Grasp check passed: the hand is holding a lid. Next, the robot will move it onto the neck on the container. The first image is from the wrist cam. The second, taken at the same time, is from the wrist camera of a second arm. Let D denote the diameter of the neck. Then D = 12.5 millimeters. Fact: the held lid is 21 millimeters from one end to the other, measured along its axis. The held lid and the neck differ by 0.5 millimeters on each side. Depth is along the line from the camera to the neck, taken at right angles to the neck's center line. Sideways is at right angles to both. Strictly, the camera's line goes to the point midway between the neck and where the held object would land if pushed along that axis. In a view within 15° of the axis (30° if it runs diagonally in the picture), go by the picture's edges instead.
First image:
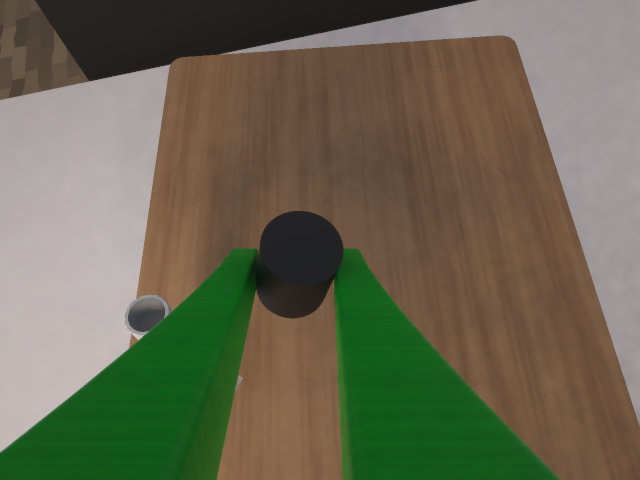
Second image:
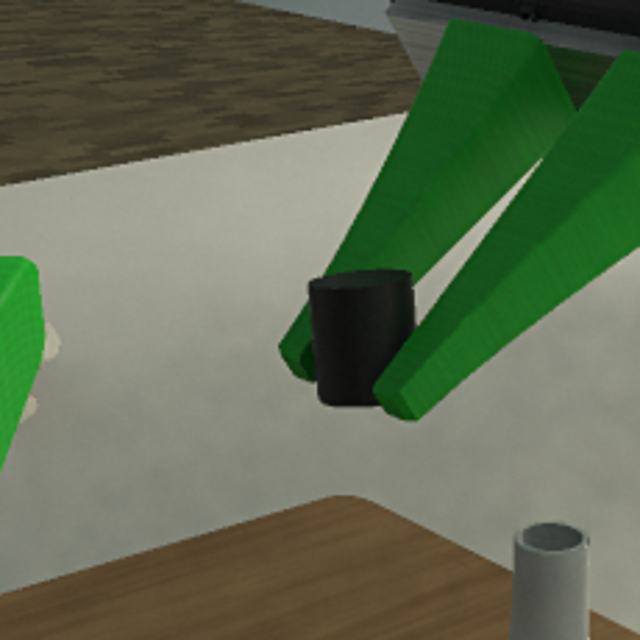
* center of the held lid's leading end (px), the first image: [291, 284]
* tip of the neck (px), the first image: [146, 314]
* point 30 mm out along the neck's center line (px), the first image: [102, 264]
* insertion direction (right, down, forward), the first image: [0.00, 0.52, 0.86]
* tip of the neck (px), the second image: [551, 536]
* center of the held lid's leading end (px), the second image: [370, 395]
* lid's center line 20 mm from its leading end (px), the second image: [360, 283]
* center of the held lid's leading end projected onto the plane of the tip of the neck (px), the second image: [370, 467]
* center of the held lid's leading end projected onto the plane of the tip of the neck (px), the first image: [294, 305]
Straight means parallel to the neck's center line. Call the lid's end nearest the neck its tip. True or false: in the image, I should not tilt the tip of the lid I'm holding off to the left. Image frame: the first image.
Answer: True
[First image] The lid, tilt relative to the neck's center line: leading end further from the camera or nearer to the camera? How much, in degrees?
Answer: further, 6°
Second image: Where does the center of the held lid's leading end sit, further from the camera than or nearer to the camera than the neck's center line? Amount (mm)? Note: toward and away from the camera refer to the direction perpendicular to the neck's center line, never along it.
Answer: further, 27.3 mm
